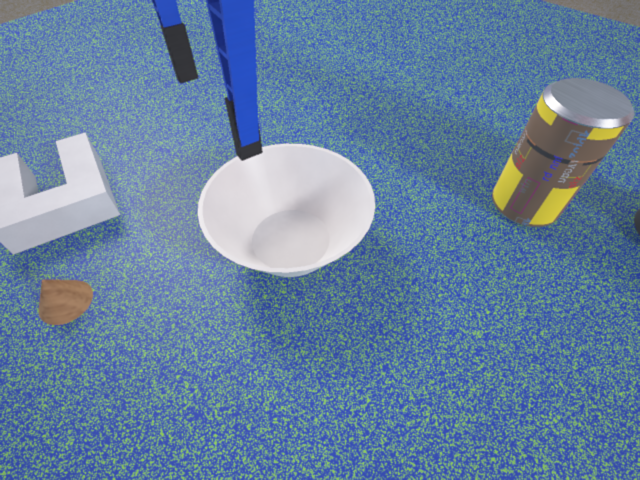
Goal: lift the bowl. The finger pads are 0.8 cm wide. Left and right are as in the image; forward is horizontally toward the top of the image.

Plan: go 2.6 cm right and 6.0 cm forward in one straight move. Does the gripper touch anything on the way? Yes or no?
No
